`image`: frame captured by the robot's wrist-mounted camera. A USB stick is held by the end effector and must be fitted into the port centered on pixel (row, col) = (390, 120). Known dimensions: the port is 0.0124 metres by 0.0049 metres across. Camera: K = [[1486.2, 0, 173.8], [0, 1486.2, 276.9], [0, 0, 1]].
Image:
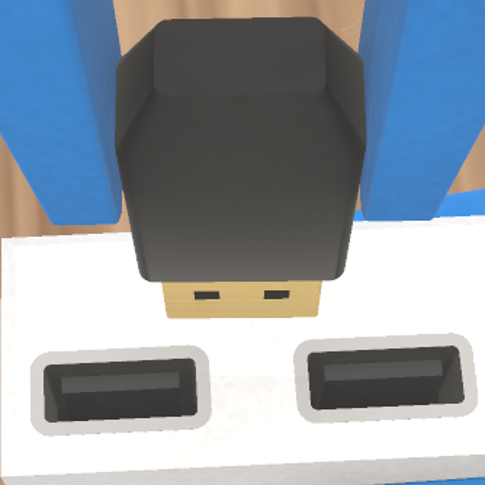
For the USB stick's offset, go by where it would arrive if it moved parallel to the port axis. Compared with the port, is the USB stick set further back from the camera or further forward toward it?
Further back

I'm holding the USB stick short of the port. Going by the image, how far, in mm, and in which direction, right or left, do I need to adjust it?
10 mm, left

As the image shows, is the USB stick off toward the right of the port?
Yes

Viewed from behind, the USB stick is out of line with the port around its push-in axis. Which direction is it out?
Clockwise

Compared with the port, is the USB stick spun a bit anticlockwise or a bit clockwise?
clockwise
